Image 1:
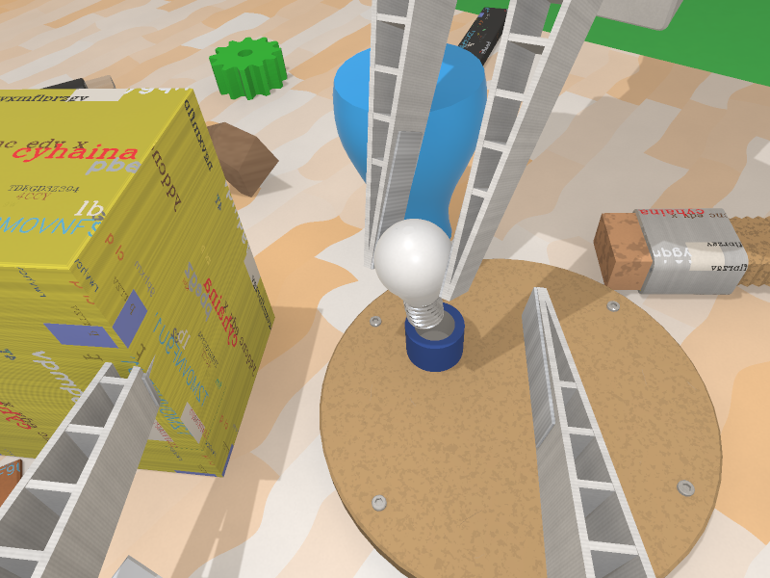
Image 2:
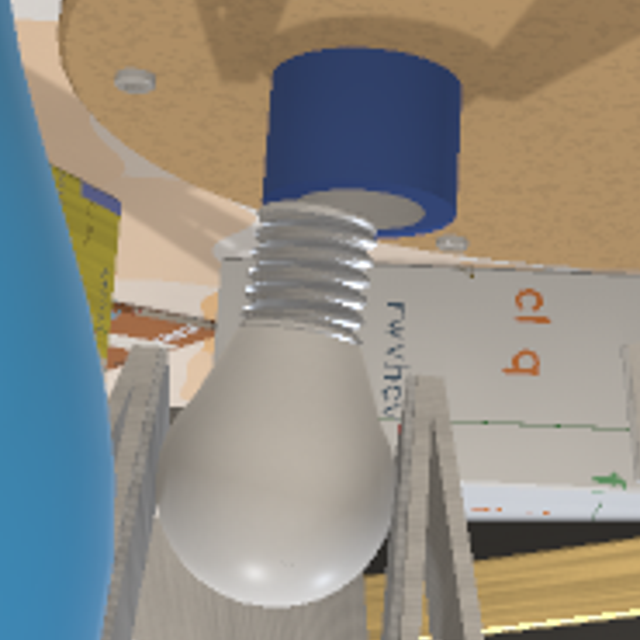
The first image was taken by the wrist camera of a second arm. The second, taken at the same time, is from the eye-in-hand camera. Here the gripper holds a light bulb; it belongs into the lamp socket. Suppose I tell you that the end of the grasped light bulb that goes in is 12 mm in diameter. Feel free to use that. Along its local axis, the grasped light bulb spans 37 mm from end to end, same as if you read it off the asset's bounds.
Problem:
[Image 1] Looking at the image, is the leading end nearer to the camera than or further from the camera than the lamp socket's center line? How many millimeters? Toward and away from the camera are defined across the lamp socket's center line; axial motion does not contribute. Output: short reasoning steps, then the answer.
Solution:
Image 1: leading end at [425, 315], lamp socket at [434, 324]
Image 2: leading end at [319, 216], lamp socket at [359, 210]
Let g be the gap along the axis, d the offset away from image 1's camera, and s the offset to the right in image 1
s ≈ -2.8 mm
In image 1 it looks 2.9 mm out along the axis: 0.61 g + 0.79 d + 0.01 s = 2.9
In image 2 it looks 0.8 mm out along the axis: 0.96 g - 0.25 d - 0.15 s = 0.8
Solving: g = 1.1 mm, d = 2.8 mm
Answer: Further, 2.8 mm
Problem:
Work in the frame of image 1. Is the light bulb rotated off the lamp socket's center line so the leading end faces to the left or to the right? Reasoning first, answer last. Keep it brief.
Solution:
Leading end at [425, 315]
30 mm back along its center line: [412, 248]
If it were straight, that would be at [424, 247]
The difference has a component of 12.3 px to the left
At about 3.64 px/mm, that's 12.3 / 3.64 = 3.4 mm
Its tail end leans asin(3.4 / 30) = 7° that way, so its leading end points to the right
Answer: Right
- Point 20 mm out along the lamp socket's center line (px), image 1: [434, 281]
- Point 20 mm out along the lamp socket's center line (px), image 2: [346, 415]
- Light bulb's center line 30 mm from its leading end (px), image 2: [269, 529]
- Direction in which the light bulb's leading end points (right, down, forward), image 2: [0.16, -0.98, 0.09]
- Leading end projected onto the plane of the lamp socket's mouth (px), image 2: [319, 204]
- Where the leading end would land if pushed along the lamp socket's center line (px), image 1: [425, 317]
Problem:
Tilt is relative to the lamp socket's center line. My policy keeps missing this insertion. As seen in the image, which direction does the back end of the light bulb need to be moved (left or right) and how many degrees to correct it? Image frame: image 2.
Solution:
Right, 5 degrees
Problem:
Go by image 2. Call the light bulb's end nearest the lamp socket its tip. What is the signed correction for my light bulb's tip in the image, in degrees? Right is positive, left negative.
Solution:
-5°
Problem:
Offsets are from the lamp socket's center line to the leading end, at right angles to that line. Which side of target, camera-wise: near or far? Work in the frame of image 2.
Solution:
Near.
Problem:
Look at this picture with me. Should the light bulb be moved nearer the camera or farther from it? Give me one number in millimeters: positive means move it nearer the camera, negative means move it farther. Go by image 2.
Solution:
-0.9 mm
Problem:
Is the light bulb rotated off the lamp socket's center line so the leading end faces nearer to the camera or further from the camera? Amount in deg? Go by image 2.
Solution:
Nearer, 4°
